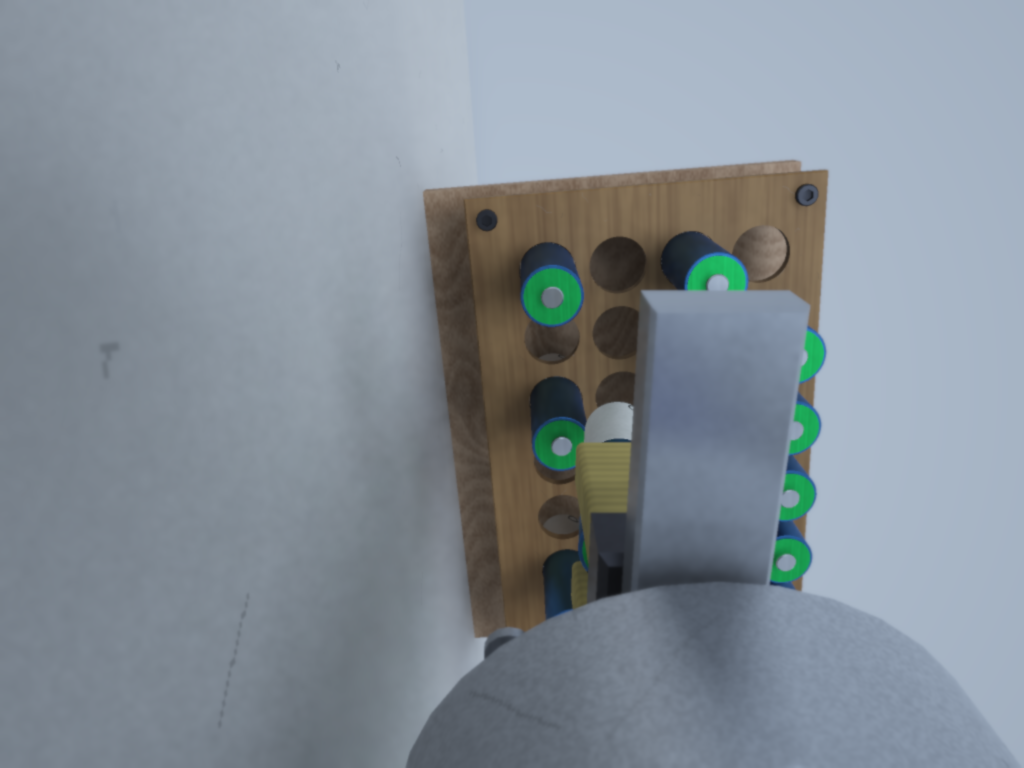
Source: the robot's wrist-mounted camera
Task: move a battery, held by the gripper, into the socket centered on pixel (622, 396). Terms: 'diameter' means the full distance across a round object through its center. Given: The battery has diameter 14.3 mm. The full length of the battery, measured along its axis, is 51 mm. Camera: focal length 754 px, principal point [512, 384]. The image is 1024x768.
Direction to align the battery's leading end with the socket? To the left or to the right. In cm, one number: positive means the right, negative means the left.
0.4
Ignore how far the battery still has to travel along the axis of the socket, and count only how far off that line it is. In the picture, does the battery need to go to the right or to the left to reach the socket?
It needs to go to the right.
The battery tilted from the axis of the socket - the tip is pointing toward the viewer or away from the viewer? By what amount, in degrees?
away, 3°
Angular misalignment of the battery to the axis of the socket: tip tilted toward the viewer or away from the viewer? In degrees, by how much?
away, 3°
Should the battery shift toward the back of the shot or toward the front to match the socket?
Toward the back
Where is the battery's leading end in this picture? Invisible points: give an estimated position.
[617, 431]
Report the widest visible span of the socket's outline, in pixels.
54 px
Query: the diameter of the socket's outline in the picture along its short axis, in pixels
50 px
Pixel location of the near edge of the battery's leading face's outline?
[607, 402]
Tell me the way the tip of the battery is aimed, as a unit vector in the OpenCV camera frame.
[0.11, -0.32, 0.94]
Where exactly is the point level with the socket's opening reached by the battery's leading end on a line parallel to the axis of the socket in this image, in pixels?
[598, 370]
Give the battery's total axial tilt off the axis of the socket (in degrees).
6°
